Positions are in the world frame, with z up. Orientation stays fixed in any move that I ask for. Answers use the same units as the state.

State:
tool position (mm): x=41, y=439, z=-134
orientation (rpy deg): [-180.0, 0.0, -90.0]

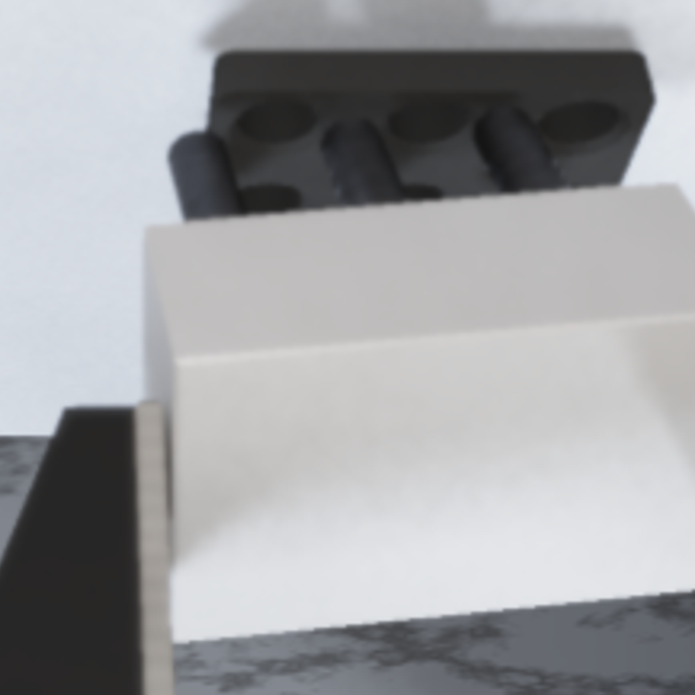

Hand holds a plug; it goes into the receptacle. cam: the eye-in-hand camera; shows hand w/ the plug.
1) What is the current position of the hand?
x=41, y=439, z=-134

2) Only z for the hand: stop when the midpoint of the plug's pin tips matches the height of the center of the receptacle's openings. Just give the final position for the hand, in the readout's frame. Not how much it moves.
x=41, y=439, z=-139
